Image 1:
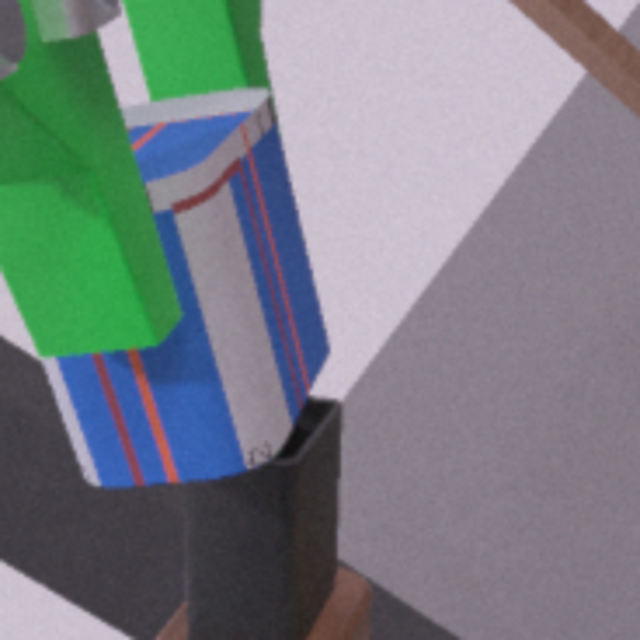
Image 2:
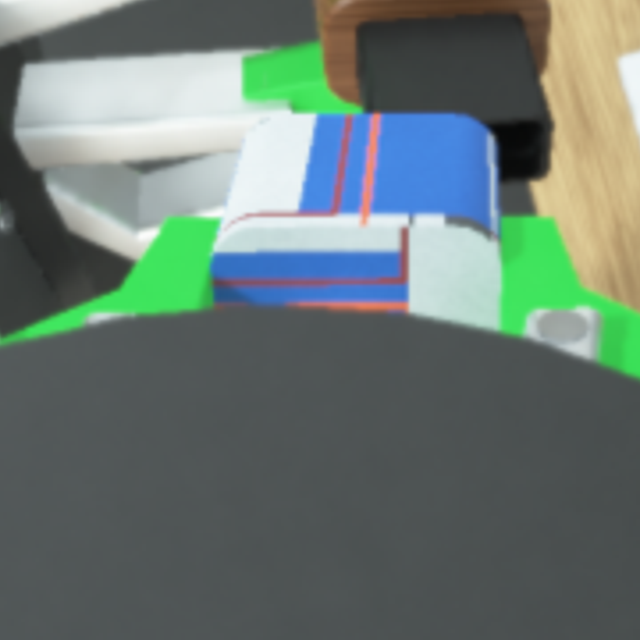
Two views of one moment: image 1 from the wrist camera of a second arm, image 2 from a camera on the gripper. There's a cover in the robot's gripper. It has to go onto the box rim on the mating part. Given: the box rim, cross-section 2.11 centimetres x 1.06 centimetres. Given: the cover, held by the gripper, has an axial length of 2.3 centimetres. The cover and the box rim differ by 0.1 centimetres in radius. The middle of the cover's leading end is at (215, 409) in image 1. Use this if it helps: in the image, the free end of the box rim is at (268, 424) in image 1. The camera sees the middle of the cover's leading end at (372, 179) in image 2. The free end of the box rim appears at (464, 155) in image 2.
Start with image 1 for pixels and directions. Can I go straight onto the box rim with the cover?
Not yet. Swing the cover's tail end 15° right and 5° farther from the camera, pivoting on its leading end. Move the cover 4.8 mm right and 10.2 mm farther from the camera. Then push it straight on.
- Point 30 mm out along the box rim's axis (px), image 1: (272, 88)
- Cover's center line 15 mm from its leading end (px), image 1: (166, 241)
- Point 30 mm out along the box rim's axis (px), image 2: (509, 352)
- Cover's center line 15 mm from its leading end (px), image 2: (363, 254)
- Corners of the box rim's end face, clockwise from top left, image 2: (372, 129), (555, 114), (549, 180), (373, 196)
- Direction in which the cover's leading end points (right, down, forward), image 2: [-0.11, -0.49, 0.87]
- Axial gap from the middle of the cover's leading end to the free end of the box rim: 4.5 mm
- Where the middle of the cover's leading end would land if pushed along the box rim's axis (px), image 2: (367, 152)
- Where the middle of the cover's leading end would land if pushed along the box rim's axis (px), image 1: (215, 459)
